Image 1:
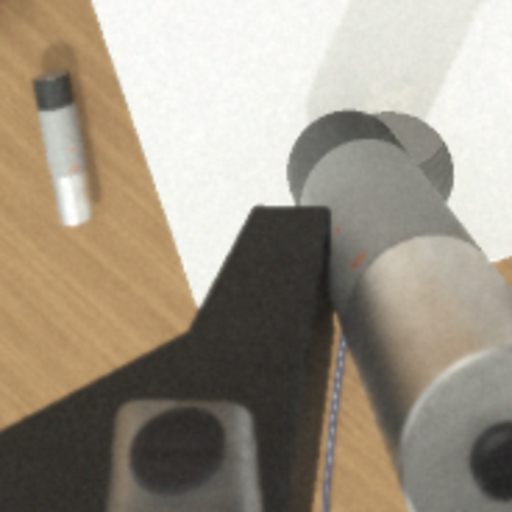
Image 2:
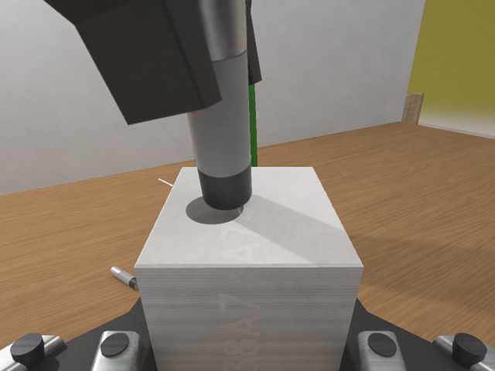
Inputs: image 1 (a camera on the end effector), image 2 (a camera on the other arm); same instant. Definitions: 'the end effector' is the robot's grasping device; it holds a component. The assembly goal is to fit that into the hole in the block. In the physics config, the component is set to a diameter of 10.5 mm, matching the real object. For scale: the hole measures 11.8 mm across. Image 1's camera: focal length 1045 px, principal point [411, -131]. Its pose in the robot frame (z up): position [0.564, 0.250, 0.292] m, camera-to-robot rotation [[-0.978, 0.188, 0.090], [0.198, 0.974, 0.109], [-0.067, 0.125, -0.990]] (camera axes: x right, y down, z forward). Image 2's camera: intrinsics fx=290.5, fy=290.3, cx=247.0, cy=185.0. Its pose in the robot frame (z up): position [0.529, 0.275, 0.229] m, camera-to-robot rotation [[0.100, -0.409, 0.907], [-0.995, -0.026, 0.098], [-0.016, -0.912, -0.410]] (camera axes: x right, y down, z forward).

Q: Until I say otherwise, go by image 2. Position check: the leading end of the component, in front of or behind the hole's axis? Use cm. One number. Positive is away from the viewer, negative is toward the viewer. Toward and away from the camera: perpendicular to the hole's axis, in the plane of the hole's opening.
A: +0.33
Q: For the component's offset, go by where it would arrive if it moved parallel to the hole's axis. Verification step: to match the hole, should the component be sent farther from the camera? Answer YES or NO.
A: NO
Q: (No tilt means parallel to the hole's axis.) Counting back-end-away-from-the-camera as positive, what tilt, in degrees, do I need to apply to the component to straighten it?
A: 15 degrees
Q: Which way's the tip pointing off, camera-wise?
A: Away from the camera.
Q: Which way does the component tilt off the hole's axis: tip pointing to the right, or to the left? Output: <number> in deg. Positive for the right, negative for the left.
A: +4
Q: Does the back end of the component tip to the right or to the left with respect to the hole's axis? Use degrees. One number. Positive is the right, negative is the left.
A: -4
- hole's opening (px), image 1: [390, 174]
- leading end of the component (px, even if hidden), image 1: [344, 166]
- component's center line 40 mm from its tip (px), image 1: [478, 409]
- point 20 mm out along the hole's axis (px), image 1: [378, 279]
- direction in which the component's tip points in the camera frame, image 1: [-0.24, -0.05, 0.97]
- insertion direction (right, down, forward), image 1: [0.02, -0.09, 1.00]
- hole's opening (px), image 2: [214, 207]
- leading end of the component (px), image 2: [227, 193]
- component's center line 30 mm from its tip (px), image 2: [210, 43]
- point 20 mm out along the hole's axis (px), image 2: [209, 109]
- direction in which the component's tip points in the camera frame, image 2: [0.04, 0.74, 0.68]
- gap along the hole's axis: 0.14 cm
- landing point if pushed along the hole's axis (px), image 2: [227, 199]
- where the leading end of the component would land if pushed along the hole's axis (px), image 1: [345, 160]
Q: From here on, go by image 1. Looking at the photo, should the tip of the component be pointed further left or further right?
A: It should be pointed further right.
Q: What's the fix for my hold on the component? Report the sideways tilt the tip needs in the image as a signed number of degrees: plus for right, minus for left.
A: 15°
